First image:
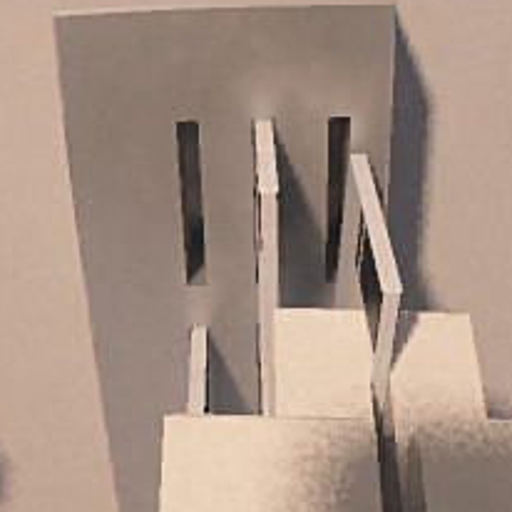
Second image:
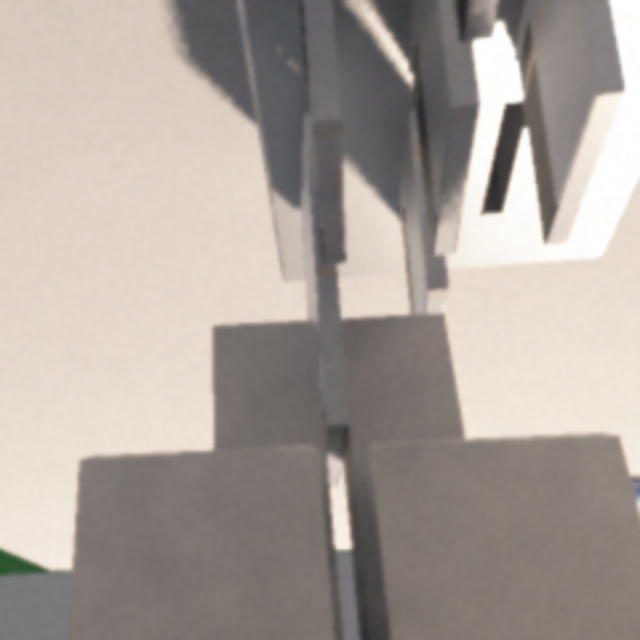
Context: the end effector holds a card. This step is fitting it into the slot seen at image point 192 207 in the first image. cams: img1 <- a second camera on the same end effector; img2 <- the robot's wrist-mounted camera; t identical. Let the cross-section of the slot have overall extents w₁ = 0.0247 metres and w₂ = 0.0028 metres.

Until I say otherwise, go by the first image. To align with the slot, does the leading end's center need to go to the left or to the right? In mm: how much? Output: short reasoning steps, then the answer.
Leading end at [348, 235], slot at [192, 207]
Gap along the axis ≈ 1.2 mm
Pushed straight in, it lands at [347, 230]
Its miss has a component of 154.0 px to the right
Scale that way ≈ 7.57 px/mm
Offset = 154.0 / 7.57 = 20.3 mm
Final answer: 20.3 mm left
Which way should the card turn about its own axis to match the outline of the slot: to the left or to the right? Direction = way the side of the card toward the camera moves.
left
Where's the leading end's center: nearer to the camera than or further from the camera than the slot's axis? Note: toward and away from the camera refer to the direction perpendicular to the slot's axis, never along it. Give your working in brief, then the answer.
The first image: leading end at [348, 235], slot at [192, 207]
The second image: leading end at [312, 172], slot at [503, 162]
Let g be the gap along the axis, d the offset away from the first image's camera, and s the offset to the right in the first image
s ≈ 20.4 mm
In the first image it looks 2.1 mm out along the axis: 0.48 g + 0.87 d - 0.14 s = 2.1
In the second image it looks -2.6 mm out along the axis: 0.88 g - 0.47 d - 0.06 s = -2.6
Solving: g = 1.1 mm, d = 5.1 mm
Final answer: further
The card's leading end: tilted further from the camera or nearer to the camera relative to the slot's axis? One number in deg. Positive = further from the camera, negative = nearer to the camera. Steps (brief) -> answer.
If it were straight, the card would be seen about 31° from end-on
It's seen about 31° from end-on
Its tail end leans 31 - 31 = 0°
Final answer: 0
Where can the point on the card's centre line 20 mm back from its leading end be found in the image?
[365, 321]
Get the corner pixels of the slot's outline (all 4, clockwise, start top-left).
[175, 121], [198, 120], [206, 285], [186, 286]
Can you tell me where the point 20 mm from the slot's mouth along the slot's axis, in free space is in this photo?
[186, 290]
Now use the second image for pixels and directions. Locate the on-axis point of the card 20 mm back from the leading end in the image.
[324, 346]
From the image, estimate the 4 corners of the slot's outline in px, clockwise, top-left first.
[503, 101], [532, 99], [503, 213], [479, 215]
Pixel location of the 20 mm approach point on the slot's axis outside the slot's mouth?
[526, 334]
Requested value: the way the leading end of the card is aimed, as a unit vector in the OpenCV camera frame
[-0.02, -0.94, 0.33]
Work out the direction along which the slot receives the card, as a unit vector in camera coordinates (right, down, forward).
[-0.02, -0.94, 0.33]
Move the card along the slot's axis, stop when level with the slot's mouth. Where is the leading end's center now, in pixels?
[311, 162]
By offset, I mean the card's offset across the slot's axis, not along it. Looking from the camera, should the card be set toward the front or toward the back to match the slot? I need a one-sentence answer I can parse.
It should be set toward the back.
